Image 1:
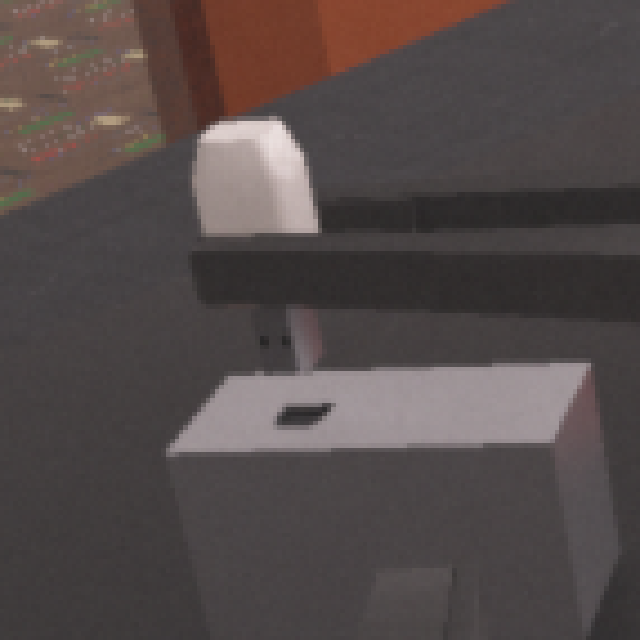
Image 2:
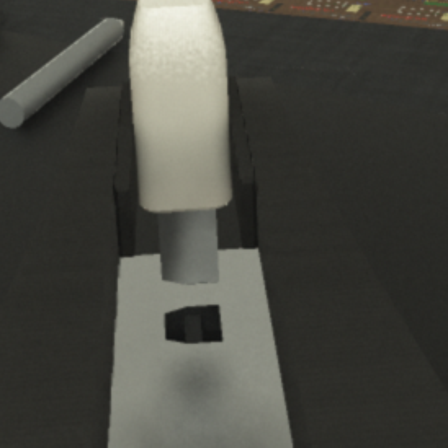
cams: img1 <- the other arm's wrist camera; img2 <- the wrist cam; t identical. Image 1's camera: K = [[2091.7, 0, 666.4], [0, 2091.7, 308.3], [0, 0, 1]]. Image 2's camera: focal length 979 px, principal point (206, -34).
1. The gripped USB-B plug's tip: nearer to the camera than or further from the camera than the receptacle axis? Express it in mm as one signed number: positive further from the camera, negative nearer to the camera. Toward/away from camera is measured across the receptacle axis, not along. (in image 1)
0.0
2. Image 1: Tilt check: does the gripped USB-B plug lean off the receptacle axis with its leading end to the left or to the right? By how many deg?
0°
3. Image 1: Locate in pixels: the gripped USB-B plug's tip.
(291, 365)
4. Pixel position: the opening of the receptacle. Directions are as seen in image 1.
(302, 415)
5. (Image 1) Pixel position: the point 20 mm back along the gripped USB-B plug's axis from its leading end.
(264, 243)
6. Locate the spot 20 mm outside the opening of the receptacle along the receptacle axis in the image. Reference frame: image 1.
(276, 295)
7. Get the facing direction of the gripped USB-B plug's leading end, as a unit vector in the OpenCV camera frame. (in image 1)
[0.13, 0.91, 0.39]
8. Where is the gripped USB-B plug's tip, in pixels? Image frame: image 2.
(189, 267)
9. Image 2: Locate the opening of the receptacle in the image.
(192, 324)
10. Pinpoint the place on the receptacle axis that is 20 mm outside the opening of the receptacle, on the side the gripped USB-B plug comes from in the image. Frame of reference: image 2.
(185, 188)
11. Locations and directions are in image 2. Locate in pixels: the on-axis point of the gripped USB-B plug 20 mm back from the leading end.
(181, 127)
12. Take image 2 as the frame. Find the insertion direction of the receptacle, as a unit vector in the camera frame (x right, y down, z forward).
[0.05, 0.97, 0.26]
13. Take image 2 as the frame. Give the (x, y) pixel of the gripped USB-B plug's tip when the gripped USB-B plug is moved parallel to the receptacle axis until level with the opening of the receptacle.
(192, 324)
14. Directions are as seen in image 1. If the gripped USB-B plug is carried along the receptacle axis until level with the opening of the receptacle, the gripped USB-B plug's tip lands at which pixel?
(302, 415)
